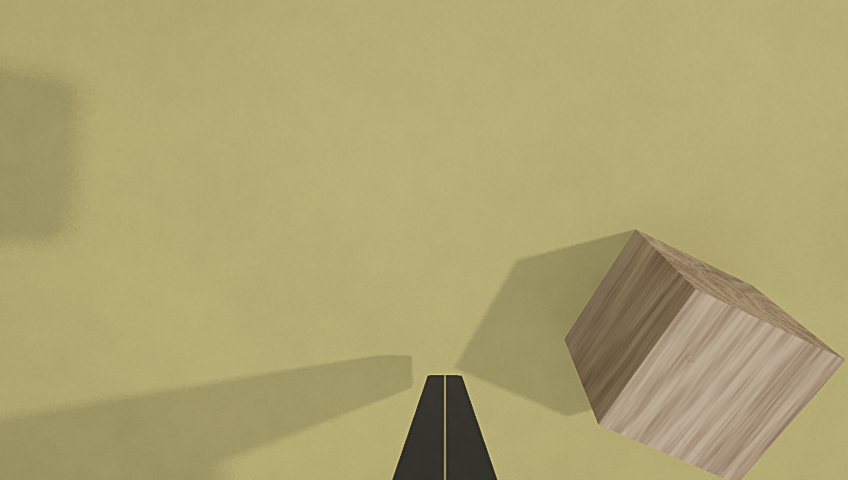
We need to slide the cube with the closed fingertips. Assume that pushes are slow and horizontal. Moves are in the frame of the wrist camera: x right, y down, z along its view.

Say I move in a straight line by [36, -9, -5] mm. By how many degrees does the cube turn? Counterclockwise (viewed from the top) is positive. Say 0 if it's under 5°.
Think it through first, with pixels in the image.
The push goes from [444, 389] to [604, 356].
In the image, it goes mostly right.
The center of mass is at [683, 348]. Projected to the push's height, it's at [677, 340].
The push's line passes through the center of mass.
Pushing right, through the center of mass, slides it with almost no turn.
Answer: 0
